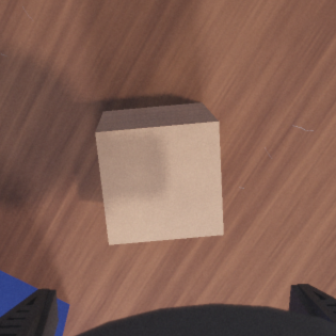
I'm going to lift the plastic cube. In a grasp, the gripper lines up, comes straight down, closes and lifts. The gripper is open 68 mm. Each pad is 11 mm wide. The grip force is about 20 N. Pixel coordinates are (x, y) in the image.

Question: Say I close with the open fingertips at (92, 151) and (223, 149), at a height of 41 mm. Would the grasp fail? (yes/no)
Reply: no
